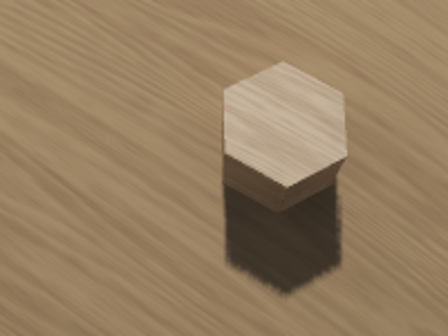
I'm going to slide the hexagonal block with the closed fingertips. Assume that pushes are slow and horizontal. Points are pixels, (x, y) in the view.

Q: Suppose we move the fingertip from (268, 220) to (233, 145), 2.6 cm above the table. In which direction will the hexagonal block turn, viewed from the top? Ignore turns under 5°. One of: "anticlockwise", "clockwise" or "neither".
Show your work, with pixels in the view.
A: In the view, it goes mostly up.
The center of mass is at (280, 138). Projected to the push's height, it's at (284, 126).
The push's line passes left of the center of mass.
Pushing up, left of the center of mass, turns it clockwise.
Answer: clockwise
